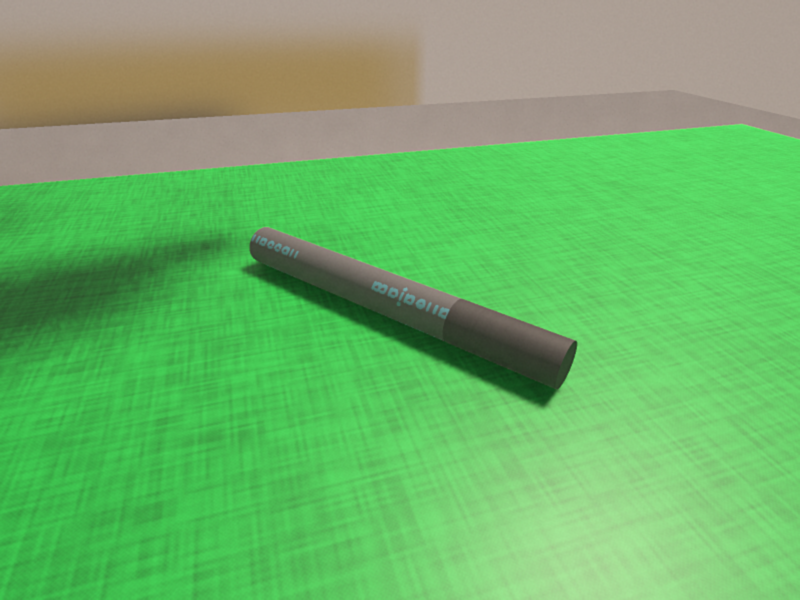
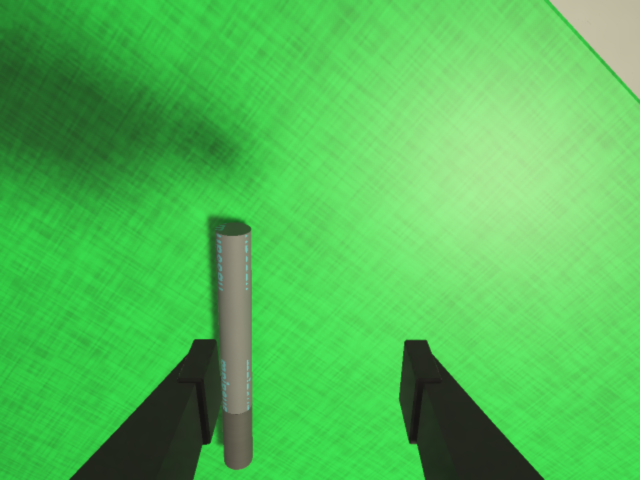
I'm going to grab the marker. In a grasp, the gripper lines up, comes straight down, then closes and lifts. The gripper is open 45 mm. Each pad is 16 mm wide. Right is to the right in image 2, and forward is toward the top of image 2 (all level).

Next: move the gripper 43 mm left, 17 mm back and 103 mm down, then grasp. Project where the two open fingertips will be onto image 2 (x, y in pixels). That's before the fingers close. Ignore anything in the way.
[173, 255] and [269, 255]

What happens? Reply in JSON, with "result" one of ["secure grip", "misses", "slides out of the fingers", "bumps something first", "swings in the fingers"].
{"result": "secure grip"}

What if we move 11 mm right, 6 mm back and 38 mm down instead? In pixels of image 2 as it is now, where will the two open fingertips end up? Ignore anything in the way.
[276, 309] and [412, 309]

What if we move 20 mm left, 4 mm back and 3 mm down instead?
[146, 376] and [320, 376]
